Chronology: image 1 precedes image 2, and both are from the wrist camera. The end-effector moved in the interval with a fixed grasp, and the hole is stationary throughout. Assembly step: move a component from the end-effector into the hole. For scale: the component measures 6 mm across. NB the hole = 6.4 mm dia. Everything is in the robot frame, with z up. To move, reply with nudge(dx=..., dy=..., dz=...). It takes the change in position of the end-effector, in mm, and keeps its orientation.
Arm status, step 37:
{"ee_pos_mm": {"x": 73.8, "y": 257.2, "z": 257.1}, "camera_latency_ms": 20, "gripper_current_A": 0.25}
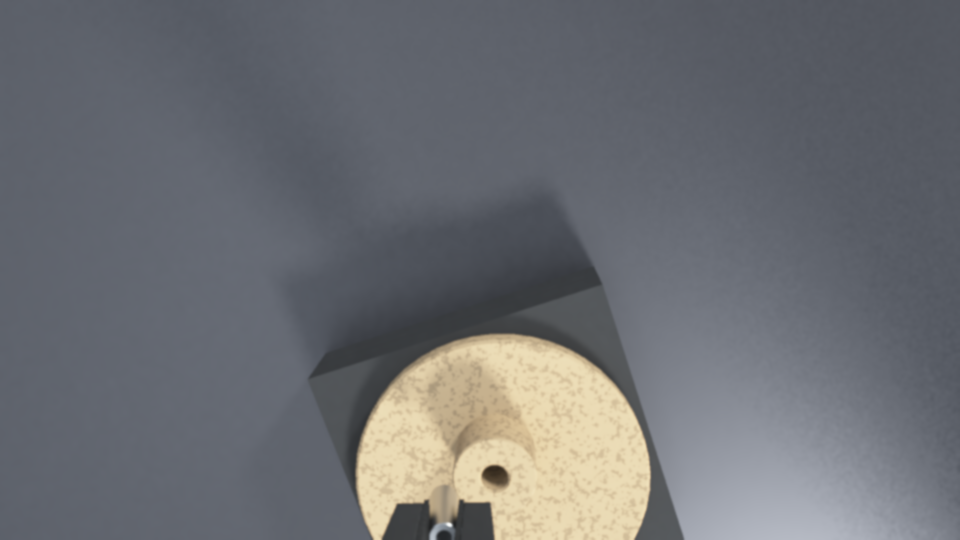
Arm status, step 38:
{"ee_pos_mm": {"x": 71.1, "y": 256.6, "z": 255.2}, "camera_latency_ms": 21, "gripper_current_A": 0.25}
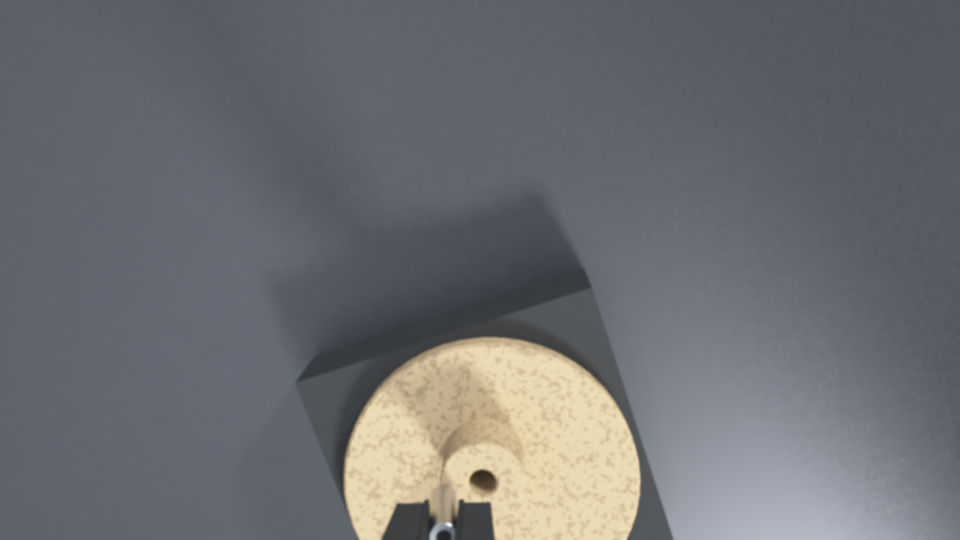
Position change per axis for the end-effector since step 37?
{"x": -2.7, "y": -0.6, "z": -1.9}
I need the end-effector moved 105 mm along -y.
nudge(dx=0.0, dy=-105.0, dz=0.0)
